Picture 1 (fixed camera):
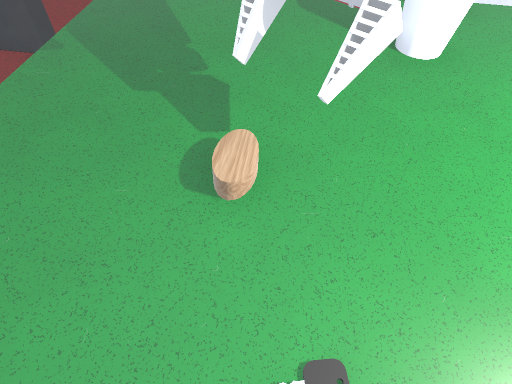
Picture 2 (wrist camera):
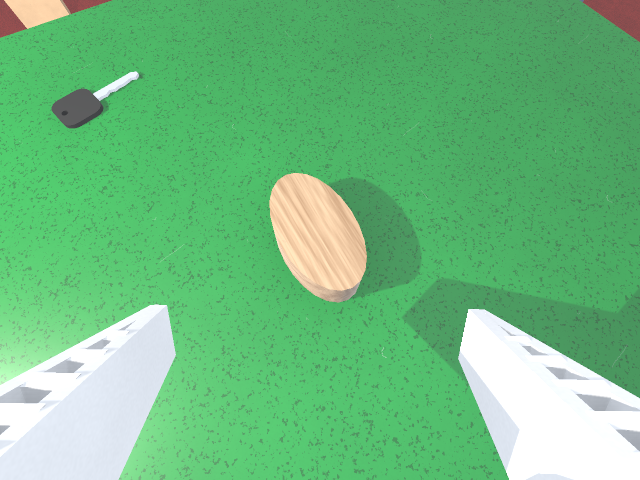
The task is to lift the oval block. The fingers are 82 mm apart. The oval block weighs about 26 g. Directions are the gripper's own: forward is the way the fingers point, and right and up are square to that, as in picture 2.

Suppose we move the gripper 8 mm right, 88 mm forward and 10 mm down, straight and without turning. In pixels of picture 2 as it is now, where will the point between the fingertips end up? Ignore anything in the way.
(333, 245)

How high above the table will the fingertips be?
-2 mm

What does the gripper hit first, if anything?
The table

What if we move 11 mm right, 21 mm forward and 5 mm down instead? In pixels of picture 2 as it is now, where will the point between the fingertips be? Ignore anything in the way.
(350, 307)

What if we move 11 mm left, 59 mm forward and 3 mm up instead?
(294, 243)
